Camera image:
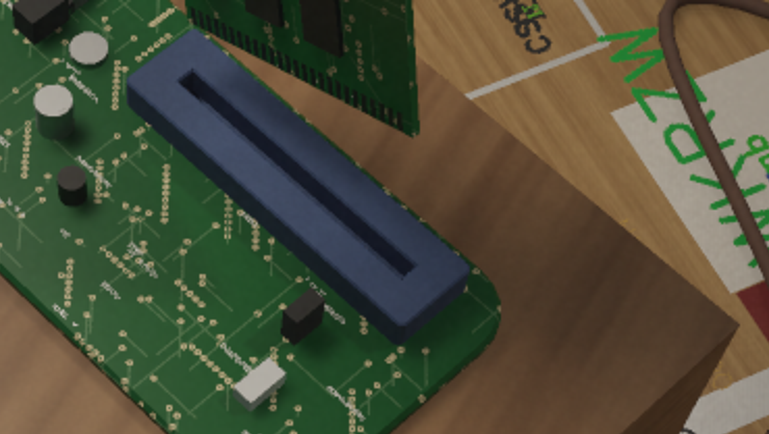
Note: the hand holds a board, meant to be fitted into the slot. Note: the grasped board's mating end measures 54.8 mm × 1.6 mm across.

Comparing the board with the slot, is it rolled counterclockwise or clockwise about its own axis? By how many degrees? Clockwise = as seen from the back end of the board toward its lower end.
0 deg

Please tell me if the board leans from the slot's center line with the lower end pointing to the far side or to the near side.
Near side

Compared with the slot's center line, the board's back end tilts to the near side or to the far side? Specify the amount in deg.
Far side, 17 deg

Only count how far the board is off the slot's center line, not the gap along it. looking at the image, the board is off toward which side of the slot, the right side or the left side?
the left side

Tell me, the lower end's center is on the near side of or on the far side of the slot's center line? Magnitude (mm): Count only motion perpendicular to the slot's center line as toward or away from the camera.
Far side, 5.1 mm

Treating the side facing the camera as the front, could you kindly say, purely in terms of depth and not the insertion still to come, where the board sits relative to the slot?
Behind it

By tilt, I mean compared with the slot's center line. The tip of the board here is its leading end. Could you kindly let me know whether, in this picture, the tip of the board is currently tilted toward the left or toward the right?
The tip is tilted toward the right.

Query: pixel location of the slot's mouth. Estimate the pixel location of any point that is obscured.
(294, 171)

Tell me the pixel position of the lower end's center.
(298, 76)

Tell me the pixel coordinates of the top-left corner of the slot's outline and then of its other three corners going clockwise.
(178, 81), (193, 70), (415, 265), (401, 277)

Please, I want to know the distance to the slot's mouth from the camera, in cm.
34.7 cm

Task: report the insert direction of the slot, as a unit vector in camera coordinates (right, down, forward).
[-0.01, 0.39, 0.92]

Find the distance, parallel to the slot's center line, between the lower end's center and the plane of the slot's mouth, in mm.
20.4 mm

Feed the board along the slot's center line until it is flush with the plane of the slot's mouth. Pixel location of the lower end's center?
(291, 147)
